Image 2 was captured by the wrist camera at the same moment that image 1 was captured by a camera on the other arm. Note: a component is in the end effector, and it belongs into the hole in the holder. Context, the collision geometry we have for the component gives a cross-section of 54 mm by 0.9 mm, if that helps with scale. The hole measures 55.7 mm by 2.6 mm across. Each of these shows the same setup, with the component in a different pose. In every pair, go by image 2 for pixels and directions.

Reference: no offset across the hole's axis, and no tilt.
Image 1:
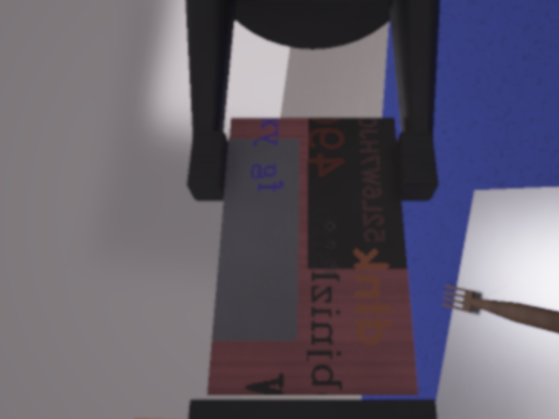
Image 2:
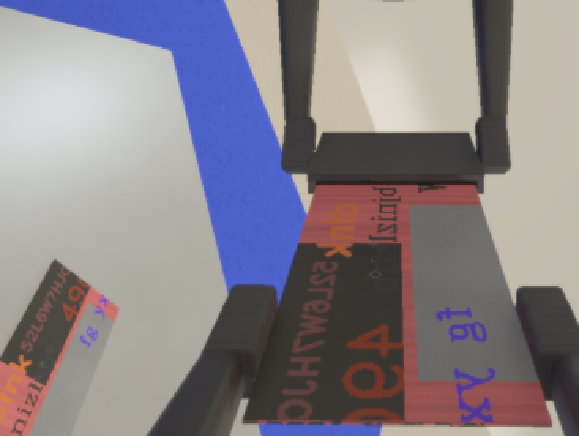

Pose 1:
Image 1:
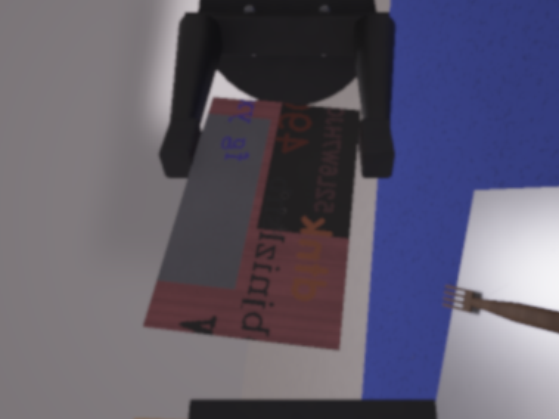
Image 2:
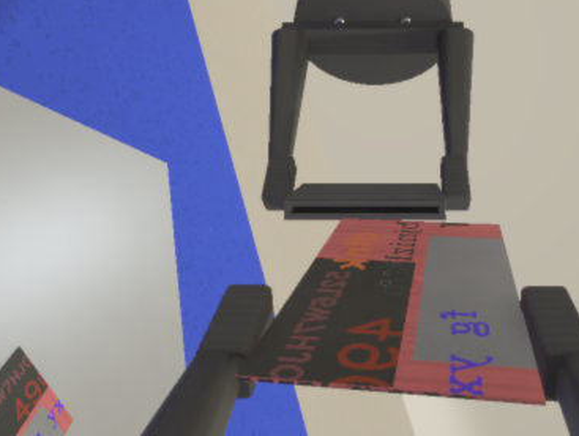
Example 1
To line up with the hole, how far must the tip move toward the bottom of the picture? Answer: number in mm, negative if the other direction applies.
-1.0
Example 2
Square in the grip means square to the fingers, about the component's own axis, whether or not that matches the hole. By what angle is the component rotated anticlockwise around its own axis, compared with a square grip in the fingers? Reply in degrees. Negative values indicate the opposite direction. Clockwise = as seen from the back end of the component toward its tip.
0
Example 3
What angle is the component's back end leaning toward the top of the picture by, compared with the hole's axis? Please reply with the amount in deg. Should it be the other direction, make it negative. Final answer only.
-6
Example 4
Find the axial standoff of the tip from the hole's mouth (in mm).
15.4 mm

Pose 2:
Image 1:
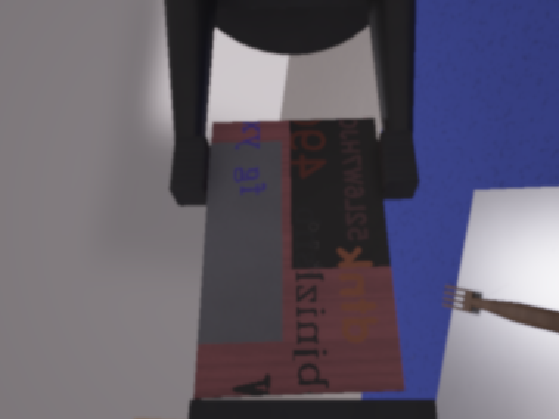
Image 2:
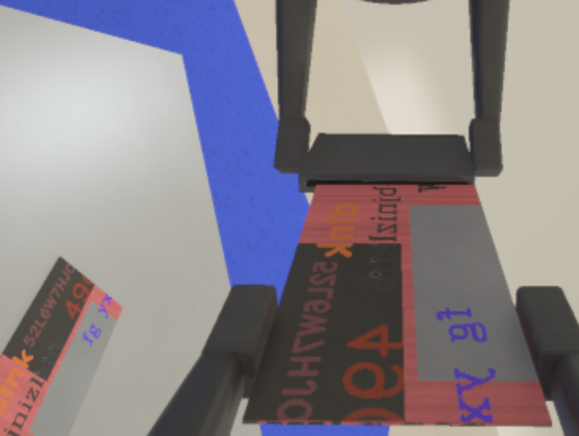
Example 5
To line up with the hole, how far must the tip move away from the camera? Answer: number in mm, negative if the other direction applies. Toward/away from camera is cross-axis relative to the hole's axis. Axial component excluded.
0.4
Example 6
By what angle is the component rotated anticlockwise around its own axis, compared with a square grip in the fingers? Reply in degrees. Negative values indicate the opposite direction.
0
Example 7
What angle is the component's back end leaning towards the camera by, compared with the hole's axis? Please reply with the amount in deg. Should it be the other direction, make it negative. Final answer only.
-1
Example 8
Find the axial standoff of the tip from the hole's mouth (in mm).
1.1 mm

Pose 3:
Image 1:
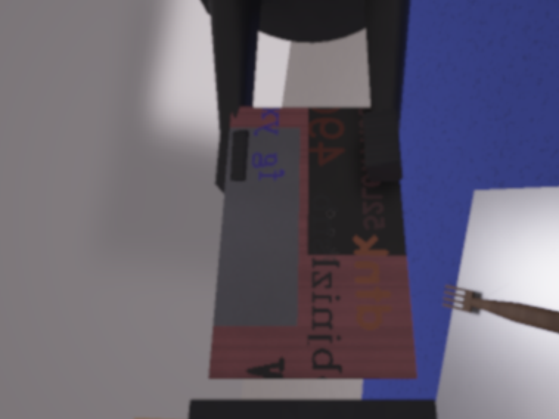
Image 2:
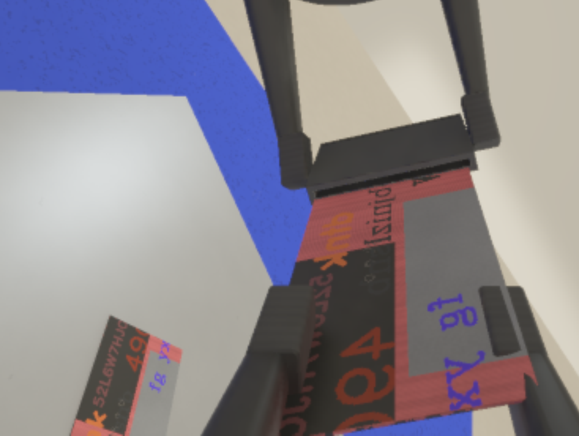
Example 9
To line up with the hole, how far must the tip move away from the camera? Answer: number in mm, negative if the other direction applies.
0.2
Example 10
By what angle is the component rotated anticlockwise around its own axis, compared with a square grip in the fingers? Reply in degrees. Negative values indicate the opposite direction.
13
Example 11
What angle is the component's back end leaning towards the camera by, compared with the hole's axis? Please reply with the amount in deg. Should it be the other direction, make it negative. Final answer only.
0
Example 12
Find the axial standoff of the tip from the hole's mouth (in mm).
5.0 mm

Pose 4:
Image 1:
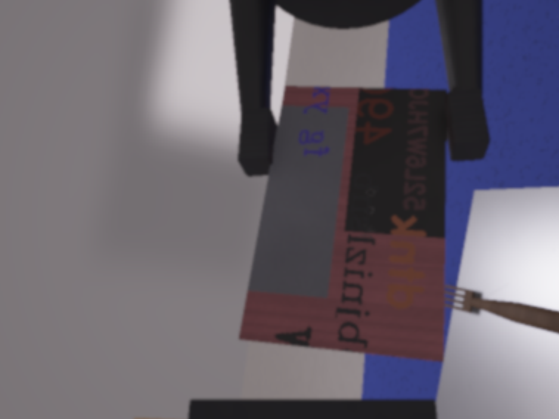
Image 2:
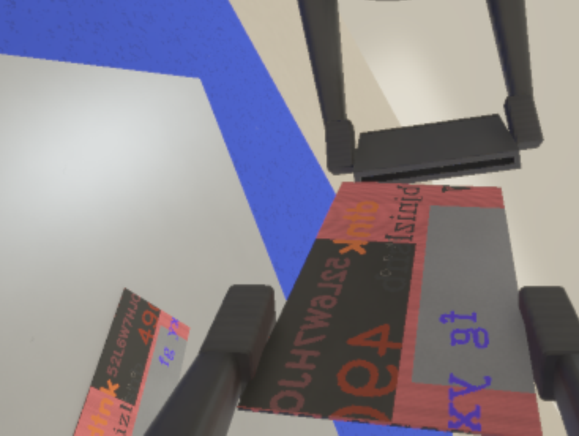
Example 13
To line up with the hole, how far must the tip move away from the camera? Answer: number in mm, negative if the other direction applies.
1.5
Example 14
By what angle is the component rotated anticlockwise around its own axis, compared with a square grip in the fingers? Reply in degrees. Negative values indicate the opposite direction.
2
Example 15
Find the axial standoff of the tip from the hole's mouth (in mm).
11.9 mm

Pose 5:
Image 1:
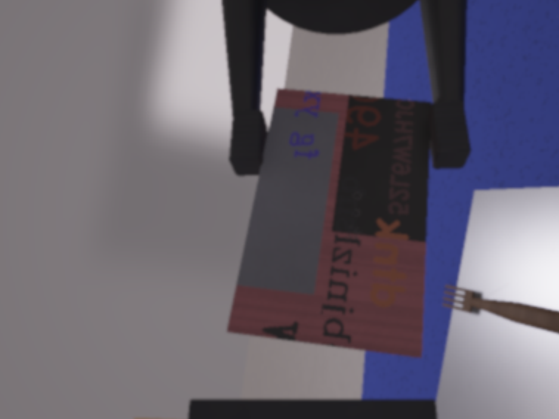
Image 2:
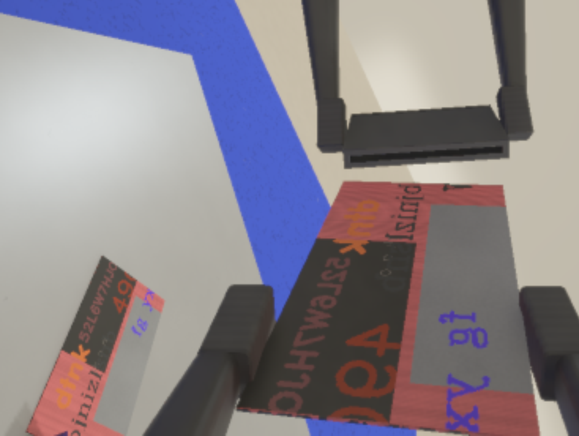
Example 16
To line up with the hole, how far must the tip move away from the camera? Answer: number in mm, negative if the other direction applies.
-3.8
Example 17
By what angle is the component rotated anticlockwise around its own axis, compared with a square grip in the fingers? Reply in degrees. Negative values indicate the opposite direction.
2
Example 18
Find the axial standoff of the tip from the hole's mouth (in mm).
14.2 mm
